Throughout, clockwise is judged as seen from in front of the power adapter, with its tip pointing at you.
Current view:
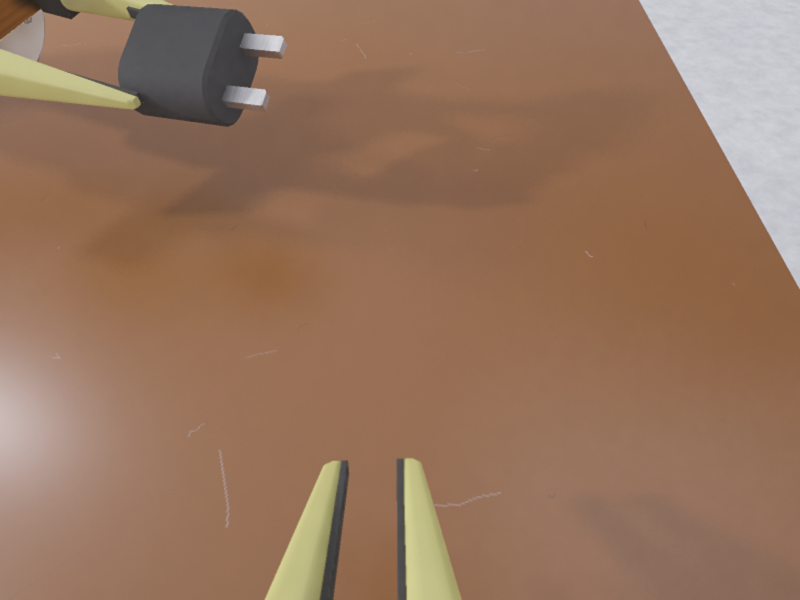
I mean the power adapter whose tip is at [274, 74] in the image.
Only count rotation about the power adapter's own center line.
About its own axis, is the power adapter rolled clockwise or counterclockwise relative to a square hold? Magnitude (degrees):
counterclockwise, 19 degrees
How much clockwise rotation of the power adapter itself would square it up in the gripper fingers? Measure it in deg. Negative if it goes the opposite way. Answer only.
19
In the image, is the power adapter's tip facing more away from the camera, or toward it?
toward
